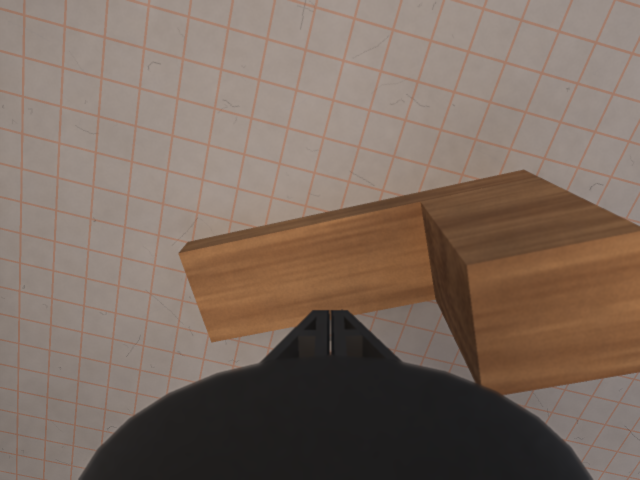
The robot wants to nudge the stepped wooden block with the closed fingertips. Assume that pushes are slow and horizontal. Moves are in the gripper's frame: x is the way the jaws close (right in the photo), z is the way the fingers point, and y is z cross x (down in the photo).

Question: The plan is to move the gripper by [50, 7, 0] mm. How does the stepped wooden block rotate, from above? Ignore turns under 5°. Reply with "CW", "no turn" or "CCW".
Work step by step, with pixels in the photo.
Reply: The push goes from [330, 324] to [486, 342].
In the photo, it goes mostly right.
The center of mass is at [442, 267]. Projected to the push's height, it's at [461, 299].
The push's line passes below the center of mass.
Pushing right, below the center of mass, turns it counterclockwise.
Answer: CCW

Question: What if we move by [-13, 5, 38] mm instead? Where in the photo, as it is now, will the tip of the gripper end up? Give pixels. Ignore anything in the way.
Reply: [296, 284]

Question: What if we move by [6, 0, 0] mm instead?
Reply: [350, 323]

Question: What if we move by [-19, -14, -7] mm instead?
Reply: [265, 296]

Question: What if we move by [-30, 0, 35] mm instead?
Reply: [252, 277]

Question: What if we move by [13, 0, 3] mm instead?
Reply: [370, 318]

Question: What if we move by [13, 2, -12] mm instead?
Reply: [373, 350]

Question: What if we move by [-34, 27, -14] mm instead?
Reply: [220, 426]
